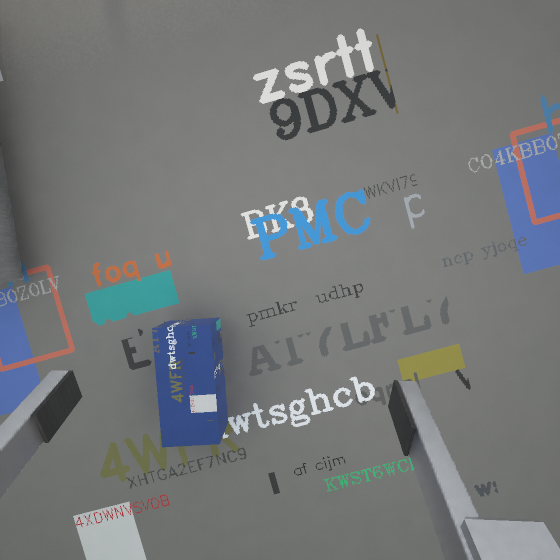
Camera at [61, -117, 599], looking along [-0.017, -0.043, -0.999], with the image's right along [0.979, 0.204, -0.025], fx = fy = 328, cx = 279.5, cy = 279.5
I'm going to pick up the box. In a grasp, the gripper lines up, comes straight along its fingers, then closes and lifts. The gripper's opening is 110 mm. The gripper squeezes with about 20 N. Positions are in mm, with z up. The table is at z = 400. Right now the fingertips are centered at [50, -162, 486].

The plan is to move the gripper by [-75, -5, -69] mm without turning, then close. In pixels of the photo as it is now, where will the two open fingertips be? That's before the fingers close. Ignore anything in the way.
[25, 320] and [218, 326]

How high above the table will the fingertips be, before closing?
18 mm

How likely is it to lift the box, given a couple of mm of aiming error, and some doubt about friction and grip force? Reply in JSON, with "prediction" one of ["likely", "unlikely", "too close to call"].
{"prediction": "unlikely"}

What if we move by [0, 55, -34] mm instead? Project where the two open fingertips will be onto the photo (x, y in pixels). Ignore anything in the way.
[147, 239] and [393, 244]
